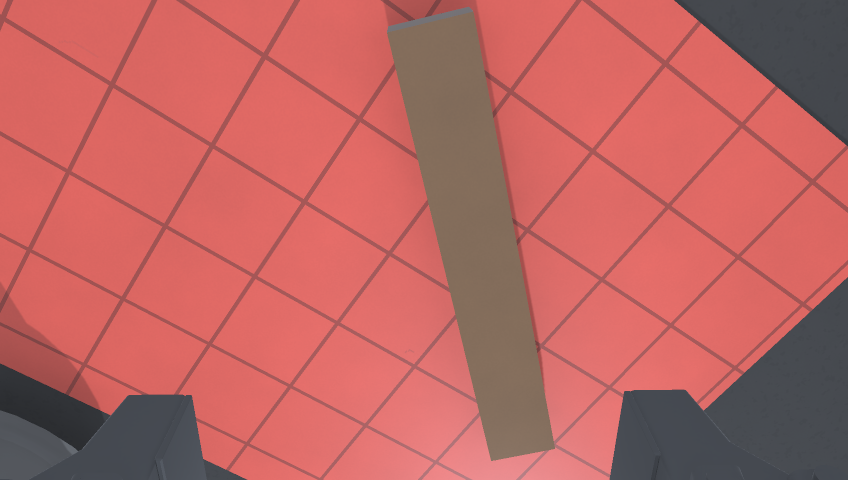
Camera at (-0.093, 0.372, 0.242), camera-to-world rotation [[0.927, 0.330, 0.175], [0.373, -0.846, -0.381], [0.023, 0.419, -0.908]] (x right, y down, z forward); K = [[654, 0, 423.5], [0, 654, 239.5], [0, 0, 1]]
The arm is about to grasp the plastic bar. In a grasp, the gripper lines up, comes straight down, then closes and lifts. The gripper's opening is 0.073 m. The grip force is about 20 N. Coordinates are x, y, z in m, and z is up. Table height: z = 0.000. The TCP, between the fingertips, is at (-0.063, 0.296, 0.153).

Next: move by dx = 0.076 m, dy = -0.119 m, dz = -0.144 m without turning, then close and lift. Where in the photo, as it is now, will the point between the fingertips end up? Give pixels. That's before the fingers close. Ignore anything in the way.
(467, 457)

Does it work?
No
